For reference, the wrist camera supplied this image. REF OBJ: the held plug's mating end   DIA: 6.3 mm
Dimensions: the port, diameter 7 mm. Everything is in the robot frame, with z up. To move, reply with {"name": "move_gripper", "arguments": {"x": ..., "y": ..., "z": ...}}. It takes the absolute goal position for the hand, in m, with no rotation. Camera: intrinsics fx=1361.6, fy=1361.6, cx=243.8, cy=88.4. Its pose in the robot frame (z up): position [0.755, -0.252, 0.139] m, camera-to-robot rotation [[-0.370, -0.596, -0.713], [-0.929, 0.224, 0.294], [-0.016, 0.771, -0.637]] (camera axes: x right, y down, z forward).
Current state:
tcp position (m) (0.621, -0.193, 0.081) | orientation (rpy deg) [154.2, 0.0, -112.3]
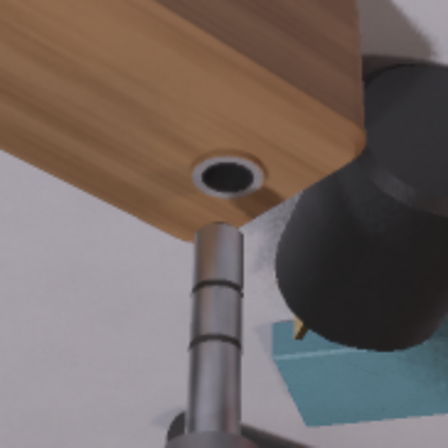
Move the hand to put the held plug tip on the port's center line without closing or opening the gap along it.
{"name": "move_gripper", "arguments": {"x": 0.620, "y": -0.194, "z": 0.081}}
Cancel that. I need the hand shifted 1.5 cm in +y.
{"name": "move_gripper", "arguments": {"x": 0.621, "y": -0.178, "z": 0.081}}
